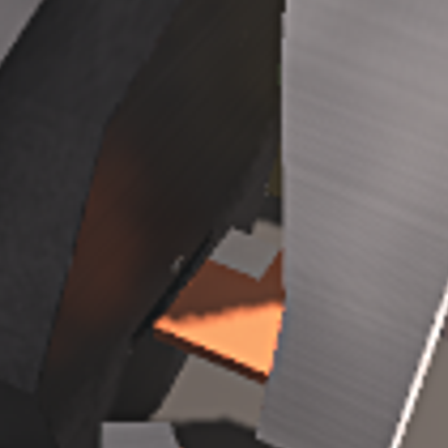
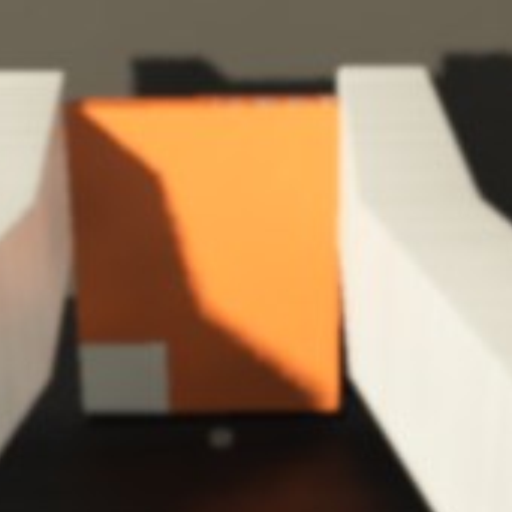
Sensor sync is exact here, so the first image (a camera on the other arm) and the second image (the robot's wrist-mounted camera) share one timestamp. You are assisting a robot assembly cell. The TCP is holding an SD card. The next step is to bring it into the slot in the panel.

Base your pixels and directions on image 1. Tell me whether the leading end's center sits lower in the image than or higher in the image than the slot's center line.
Higher
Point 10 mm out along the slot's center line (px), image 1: (240, 317)
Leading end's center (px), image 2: (210, 405)
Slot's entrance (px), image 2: (220, 411)
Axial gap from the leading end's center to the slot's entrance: 2 mm
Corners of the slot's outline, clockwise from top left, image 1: (211, 231), (209, 245), (130, 351), (131, 336)
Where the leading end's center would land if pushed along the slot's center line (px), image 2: (211, 425)
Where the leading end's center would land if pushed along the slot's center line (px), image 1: (177, 273)
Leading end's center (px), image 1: (193, 279)
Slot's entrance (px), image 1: (172, 289)
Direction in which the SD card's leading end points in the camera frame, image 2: [0.02, 0.88, 0.47]
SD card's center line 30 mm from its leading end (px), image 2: (202, 123)
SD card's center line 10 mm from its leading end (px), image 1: (261, 308)
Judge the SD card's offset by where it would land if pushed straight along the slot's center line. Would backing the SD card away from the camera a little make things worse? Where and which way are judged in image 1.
No
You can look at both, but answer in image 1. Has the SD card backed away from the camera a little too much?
No
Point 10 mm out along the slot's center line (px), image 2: (218, 325)
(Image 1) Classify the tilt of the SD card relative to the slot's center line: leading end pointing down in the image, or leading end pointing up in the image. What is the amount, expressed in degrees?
0 degrees
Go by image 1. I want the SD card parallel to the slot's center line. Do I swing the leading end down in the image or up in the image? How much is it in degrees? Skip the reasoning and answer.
0 degrees
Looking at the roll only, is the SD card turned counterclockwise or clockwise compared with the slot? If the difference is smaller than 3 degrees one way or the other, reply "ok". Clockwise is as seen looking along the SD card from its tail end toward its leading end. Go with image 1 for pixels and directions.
ok
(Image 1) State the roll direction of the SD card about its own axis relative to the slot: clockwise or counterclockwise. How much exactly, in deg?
Clockwise, 2 degrees
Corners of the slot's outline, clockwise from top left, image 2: (94, 407), (345, 399), (347, 415), (93, 423)
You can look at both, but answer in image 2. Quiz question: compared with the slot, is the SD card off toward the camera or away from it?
Toward it
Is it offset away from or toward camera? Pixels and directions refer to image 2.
Toward
